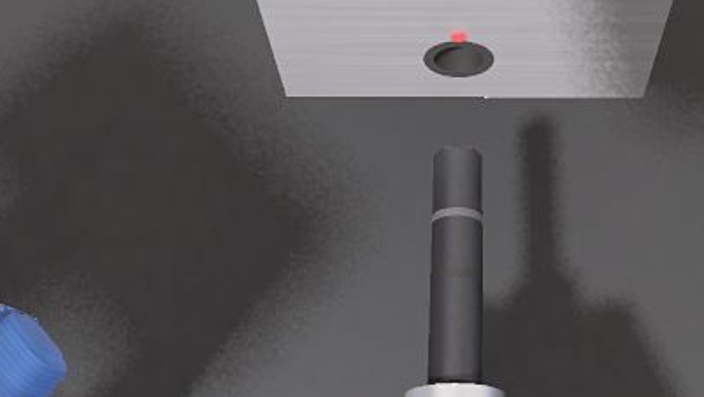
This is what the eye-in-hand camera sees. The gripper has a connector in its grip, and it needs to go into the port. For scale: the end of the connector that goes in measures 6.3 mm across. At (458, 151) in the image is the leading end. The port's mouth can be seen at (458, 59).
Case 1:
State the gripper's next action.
It's lined up and straight, so guide it straight in.
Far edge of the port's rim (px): (458, 72)
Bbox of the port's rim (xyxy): [433, 46, 483, 72]
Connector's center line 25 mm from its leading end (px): (455, 349)
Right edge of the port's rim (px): (483, 59)
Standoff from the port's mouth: 14.1 mm
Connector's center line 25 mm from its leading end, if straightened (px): (456, 349)
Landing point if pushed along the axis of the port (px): (459, 59)
